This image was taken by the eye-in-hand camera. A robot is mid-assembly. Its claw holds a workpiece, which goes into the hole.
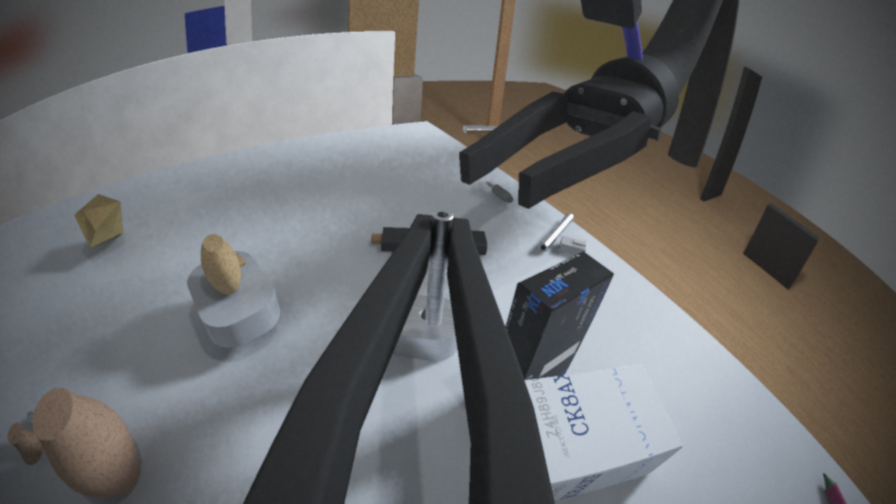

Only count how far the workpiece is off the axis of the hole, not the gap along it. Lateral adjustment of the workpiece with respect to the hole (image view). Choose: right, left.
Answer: Left
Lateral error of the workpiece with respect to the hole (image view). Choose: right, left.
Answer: Right
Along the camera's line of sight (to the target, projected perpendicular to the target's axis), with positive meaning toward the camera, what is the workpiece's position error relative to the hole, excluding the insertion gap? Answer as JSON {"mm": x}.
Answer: {"mm": 9.2}
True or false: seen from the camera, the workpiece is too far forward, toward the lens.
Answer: True
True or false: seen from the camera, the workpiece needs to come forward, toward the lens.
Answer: False
